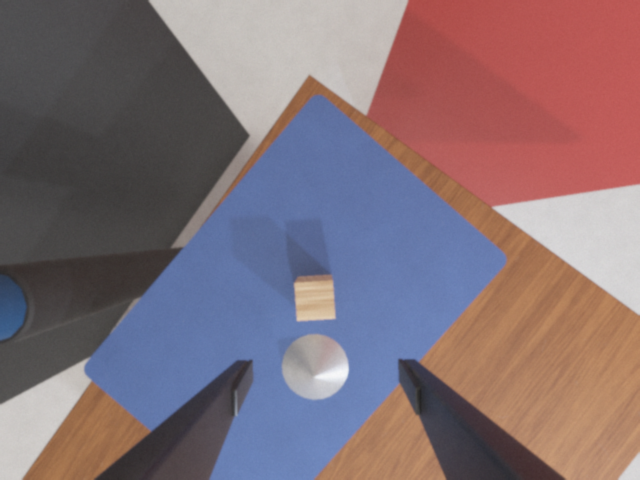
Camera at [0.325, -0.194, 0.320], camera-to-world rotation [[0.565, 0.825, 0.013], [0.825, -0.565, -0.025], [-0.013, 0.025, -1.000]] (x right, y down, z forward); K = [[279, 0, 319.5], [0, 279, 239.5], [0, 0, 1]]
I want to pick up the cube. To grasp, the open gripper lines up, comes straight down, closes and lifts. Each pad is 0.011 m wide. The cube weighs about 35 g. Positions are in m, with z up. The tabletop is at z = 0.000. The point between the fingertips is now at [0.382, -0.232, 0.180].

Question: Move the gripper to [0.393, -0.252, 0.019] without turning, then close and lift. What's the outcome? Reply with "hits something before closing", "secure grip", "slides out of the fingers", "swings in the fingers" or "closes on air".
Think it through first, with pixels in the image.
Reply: Open fingertips: [281, 316] and [348, 315]
Their height above the table: 0.019 m
Way in: clear.
The fingers overlap it by 0.020 m from their tips.
Width at the pads: 0.038 m
Once gripped, the pads press on it head-on.
Weight: about 35 g
Center of mass: [315, 296], 0.019 m horizontally from the middle of where it's gripped
The pads can hold that.
Answer: secure grip
